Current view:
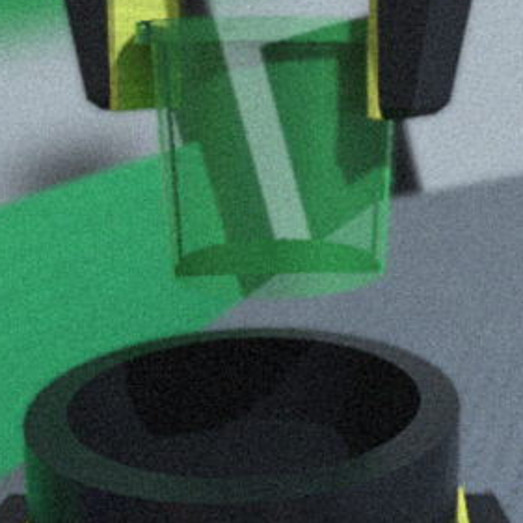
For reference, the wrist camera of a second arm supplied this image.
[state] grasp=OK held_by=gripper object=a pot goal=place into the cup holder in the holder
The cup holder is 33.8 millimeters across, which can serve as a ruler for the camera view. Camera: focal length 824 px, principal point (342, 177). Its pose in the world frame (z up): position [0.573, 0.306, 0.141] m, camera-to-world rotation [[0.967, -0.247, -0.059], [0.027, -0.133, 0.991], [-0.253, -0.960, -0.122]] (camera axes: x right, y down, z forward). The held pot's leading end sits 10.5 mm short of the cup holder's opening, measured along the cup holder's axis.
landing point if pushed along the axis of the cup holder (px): (279, 363)
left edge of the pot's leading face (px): (170, 270)
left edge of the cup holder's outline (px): (71, 399)
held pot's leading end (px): (278, 268)

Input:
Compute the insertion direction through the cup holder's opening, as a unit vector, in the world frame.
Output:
[-0.25, 0.00, -0.97]
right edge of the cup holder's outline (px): (417, 386)
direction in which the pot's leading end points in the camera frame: [0.00, 0.99, 0.14]
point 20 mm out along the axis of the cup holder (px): (244, 191)

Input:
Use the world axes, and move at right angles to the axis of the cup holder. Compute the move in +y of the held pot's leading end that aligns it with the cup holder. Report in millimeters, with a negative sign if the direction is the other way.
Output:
-8.1

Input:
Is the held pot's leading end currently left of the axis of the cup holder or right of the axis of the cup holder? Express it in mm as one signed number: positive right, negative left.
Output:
+3.2

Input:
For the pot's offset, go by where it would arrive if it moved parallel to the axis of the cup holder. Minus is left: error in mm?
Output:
3.2 mm

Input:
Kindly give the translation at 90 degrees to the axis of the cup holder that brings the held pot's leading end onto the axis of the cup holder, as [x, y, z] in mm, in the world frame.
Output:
[-2.2, -8.1, 0.6]

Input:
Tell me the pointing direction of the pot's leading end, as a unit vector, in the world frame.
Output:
[-0.25, 0.00, -0.97]

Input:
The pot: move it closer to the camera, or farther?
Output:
Closer
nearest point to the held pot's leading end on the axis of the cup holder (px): (246, 288)
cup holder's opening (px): (247, 393)
